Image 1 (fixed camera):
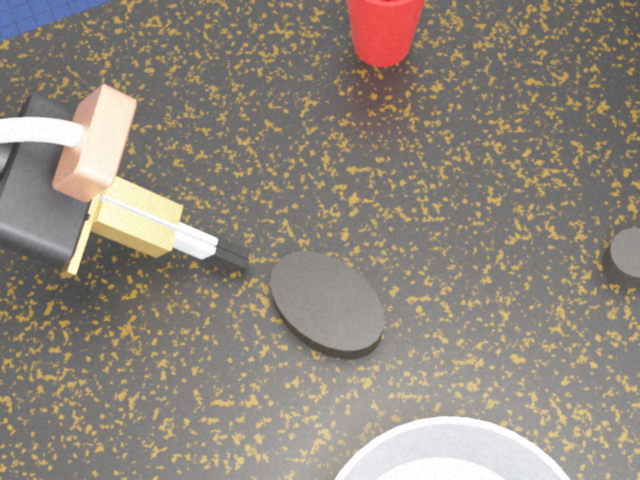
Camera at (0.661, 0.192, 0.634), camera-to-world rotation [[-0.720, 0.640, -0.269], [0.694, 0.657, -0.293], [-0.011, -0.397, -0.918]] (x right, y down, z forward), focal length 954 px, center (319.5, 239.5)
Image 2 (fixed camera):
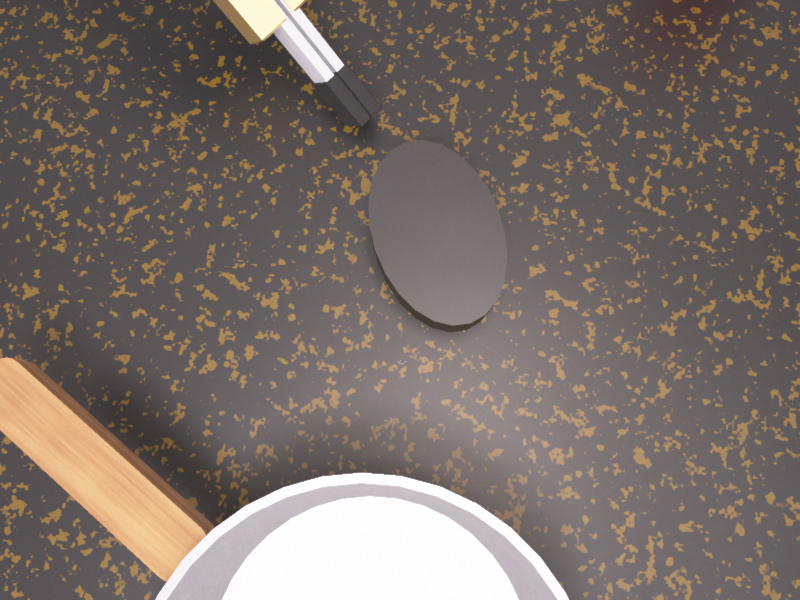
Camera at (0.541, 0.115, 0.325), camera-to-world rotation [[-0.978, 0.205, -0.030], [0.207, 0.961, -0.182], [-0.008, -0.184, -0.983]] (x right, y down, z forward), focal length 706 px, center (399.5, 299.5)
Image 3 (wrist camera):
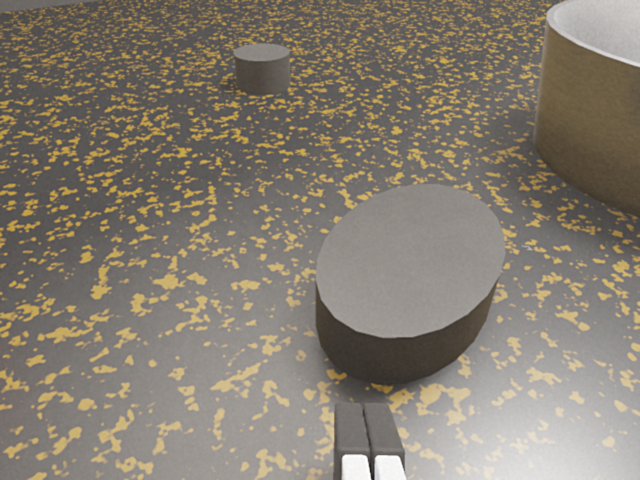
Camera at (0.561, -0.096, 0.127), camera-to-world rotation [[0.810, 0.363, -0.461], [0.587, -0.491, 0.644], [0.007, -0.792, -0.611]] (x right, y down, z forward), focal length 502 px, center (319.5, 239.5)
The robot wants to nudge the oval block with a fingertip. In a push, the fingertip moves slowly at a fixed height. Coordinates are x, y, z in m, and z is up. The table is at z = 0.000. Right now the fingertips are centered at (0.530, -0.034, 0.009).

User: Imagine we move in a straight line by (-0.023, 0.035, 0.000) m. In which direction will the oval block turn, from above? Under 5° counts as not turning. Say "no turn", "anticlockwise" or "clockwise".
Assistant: clockwise

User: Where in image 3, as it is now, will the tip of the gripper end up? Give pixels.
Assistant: (359, 321)
